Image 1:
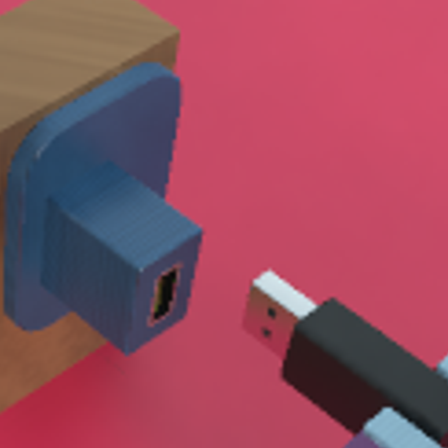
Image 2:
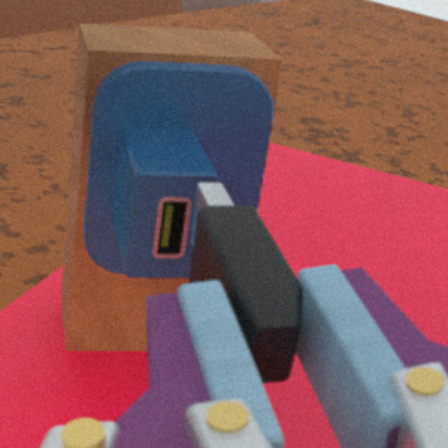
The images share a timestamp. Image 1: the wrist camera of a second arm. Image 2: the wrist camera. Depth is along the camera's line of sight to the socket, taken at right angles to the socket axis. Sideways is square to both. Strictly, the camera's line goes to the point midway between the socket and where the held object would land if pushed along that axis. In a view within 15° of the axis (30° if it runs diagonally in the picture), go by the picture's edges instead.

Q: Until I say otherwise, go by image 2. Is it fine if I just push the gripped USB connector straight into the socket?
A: Not yet. Move the gripped USB connector 7.2 mm left and 11.2 mm farther from the camera. Then push it straight in.
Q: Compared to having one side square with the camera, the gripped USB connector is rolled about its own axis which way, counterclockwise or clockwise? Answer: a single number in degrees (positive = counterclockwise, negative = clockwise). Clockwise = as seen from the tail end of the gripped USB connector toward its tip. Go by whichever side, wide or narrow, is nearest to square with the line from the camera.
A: -29
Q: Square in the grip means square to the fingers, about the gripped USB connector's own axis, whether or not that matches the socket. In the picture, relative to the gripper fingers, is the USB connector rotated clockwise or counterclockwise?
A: It's rotated clockwise.
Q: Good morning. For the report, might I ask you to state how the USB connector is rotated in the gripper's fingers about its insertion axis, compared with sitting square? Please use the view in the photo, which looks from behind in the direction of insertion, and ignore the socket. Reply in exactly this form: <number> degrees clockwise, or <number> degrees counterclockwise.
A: 7 degrees clockwise
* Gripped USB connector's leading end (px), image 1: (254, 298)
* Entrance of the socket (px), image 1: (164, 295)
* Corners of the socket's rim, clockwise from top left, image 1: (159, 278), (178, 265), (169, 311), (151, 323)
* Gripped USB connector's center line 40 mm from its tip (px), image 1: (434, 434)
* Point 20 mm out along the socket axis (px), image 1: (240, 355)
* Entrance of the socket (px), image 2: (171, 228)
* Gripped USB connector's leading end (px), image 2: (206, 212)
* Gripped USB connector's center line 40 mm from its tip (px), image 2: (268, 345)
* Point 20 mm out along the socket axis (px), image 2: (190, 279)
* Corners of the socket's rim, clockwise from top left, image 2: (163, 200), (187, 201), (180, 254), (156, 254)
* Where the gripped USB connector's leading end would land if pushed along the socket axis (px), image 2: (185, 170)
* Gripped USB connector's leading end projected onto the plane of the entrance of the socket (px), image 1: (178, 241)
